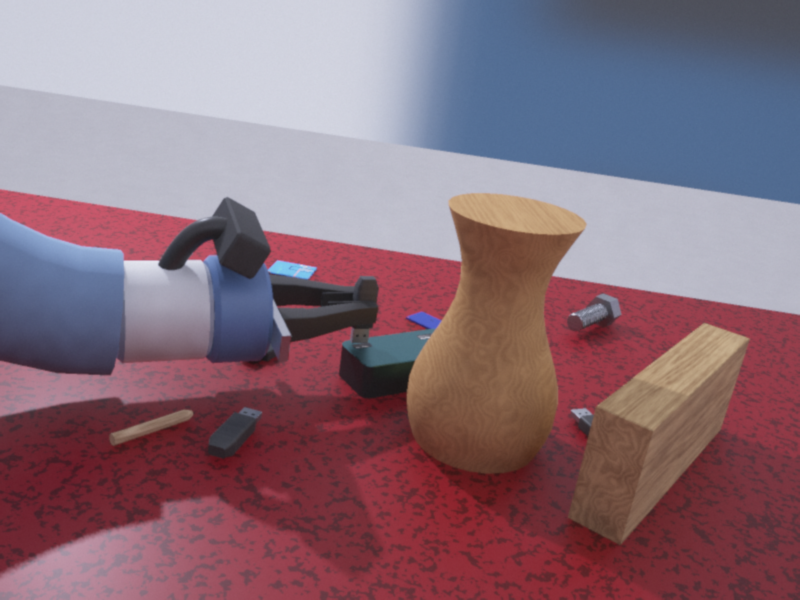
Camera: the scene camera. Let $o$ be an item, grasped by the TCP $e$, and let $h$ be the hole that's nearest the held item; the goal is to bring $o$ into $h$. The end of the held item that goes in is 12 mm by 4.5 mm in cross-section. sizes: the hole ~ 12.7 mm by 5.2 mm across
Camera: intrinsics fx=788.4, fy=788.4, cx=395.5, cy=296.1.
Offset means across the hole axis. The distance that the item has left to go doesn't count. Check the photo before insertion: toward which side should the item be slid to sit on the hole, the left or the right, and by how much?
The right, 2.6 mm
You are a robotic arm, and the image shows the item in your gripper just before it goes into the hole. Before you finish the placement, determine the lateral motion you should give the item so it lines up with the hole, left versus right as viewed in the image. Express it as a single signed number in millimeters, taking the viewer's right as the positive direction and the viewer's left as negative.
+2.6 mm
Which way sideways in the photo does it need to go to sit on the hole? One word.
right
